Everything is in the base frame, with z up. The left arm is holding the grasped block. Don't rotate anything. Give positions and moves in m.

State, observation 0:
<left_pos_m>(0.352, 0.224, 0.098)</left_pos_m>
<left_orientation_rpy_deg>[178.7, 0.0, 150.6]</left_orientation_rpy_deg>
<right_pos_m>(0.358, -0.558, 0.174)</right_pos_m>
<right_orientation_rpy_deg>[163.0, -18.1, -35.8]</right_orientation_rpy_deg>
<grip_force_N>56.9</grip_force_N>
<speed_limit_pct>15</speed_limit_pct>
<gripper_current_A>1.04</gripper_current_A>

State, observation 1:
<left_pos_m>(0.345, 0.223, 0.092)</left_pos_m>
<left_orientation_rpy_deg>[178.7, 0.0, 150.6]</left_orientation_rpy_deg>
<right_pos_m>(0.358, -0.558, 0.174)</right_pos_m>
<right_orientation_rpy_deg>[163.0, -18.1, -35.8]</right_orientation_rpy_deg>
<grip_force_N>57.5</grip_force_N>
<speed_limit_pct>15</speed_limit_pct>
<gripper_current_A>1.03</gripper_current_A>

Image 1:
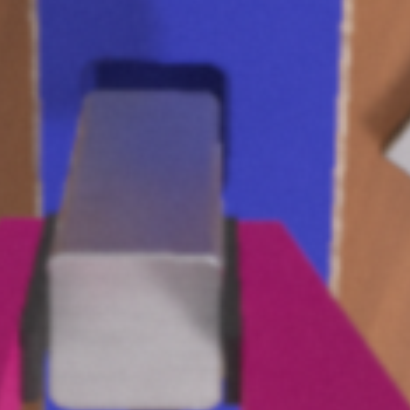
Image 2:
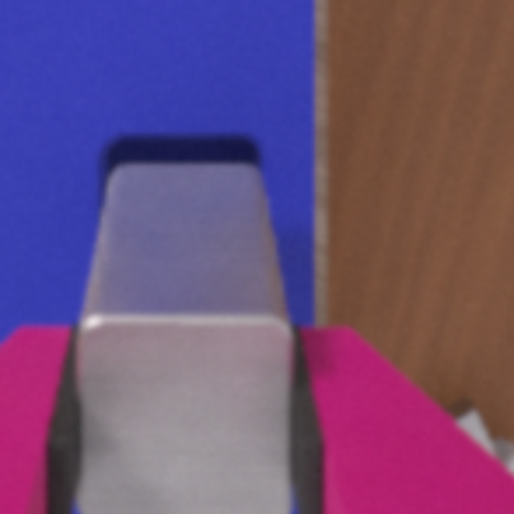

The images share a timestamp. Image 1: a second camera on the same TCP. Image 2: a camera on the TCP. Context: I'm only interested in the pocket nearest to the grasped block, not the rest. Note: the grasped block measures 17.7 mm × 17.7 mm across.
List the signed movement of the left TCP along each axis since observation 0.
(-0.007, -0.001, -0.006)
